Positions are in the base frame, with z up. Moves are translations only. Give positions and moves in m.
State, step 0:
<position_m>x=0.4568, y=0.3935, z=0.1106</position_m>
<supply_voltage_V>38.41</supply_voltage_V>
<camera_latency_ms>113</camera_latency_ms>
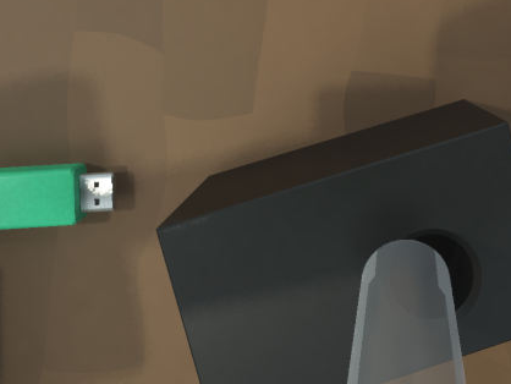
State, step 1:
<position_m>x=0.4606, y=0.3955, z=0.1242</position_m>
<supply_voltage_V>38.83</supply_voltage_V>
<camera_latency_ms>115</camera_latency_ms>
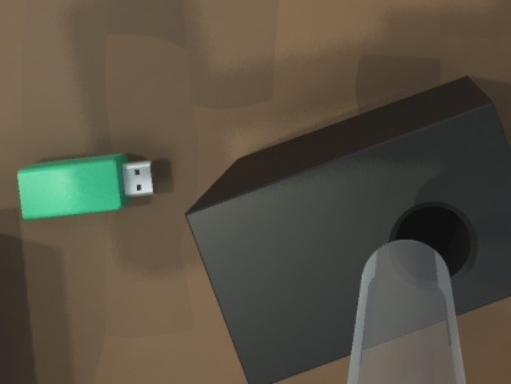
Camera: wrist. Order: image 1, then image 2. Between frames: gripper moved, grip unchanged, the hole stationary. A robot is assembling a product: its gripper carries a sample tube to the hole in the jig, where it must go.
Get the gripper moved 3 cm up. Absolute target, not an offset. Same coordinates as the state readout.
x=0.4606, y=0.3955, z=0.1542
